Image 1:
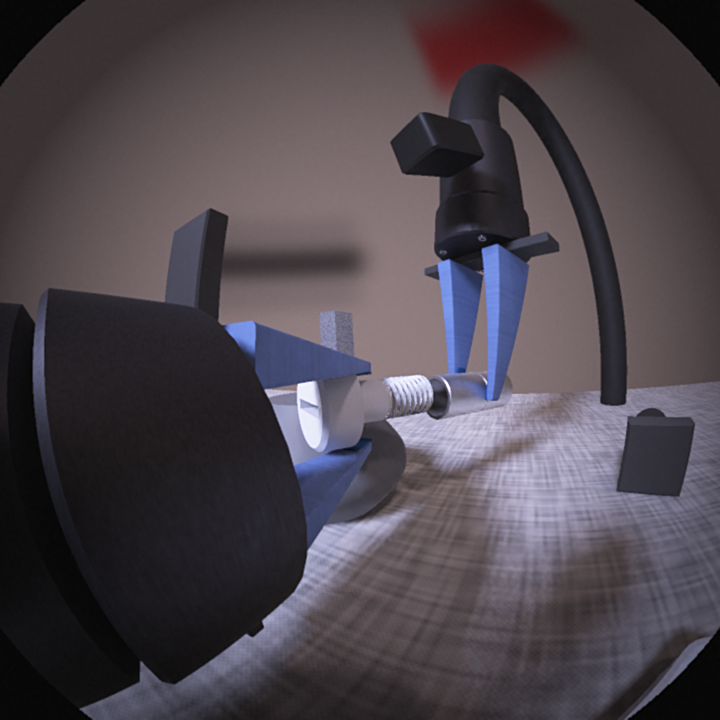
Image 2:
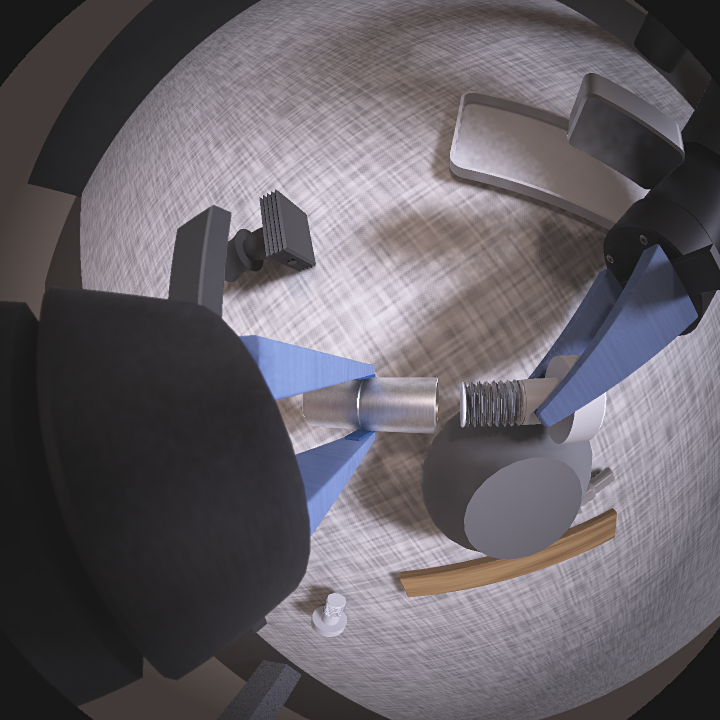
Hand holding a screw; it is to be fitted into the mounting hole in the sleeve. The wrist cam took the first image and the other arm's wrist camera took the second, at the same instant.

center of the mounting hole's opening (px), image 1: [434, 397]
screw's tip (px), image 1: [421, 393]
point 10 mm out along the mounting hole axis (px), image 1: [420, 399]
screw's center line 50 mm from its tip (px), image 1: [330, 405]
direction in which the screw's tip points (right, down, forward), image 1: [0.88, -0.03, 0.47]
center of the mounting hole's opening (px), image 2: [437, 405]
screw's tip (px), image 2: [460, 404]
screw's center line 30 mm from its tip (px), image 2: [528, 401]
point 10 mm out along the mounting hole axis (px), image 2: [459, 405]
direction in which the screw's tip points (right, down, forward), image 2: [-0.95, 0.04, 0.30]
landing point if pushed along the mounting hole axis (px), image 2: [436, 404]
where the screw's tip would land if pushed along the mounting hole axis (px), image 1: [436, 392]
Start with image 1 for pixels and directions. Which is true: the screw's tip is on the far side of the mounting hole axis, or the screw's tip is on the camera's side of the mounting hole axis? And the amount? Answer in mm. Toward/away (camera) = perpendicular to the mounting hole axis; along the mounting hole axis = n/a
camera's side, 1.5 mm
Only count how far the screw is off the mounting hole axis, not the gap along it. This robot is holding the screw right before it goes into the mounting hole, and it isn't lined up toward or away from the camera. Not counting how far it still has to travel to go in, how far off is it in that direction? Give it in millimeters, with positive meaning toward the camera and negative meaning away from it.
+1.5 mm
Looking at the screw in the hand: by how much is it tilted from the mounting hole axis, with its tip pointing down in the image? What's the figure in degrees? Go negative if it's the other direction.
-2
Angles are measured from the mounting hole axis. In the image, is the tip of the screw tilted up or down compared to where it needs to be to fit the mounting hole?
up
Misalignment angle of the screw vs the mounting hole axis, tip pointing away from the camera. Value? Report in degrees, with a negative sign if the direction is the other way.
1
